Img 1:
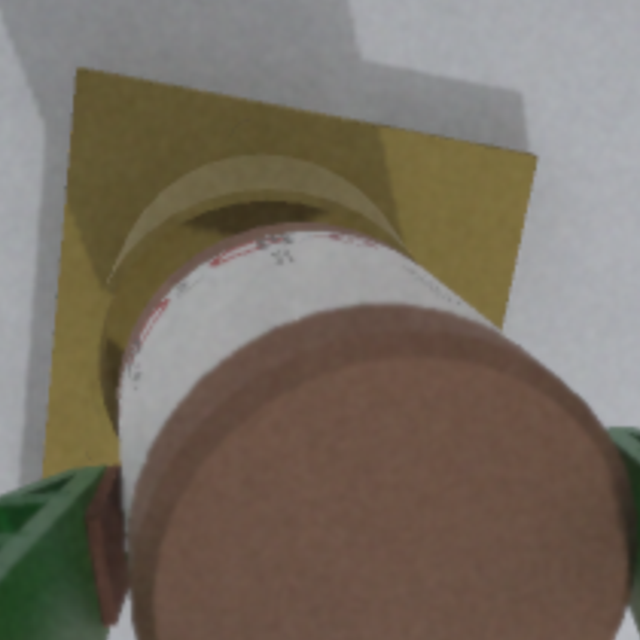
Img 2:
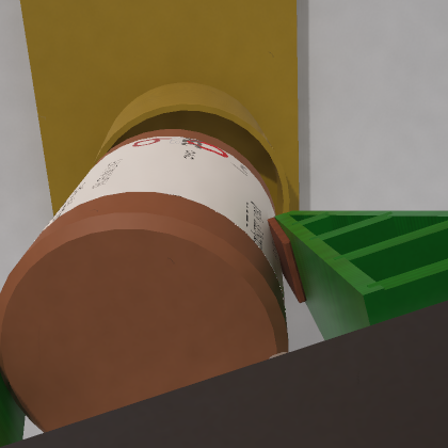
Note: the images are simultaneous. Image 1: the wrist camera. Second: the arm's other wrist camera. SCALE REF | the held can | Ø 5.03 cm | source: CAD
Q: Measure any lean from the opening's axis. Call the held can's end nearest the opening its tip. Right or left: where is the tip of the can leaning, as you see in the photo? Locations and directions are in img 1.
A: left

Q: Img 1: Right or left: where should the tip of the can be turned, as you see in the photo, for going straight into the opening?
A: right

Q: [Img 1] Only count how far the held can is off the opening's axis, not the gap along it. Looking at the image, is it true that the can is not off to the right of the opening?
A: No

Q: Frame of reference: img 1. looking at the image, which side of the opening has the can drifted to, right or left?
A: right
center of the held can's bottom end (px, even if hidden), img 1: (300, 397)
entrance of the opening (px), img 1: (274, 371)
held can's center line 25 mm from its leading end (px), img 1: (331, 455)
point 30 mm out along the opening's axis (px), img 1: (281, 436)
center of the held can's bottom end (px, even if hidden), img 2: (176, 227)
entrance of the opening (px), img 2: (188, 207)
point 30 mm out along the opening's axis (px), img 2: (190, 245)
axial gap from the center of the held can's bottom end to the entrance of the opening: 14 mm
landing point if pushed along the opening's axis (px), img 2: (176, 210)
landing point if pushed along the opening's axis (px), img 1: (296, 370)

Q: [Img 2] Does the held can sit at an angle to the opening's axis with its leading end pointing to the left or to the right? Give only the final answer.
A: right

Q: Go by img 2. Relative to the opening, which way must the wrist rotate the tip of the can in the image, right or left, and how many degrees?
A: Left, 6 degrees
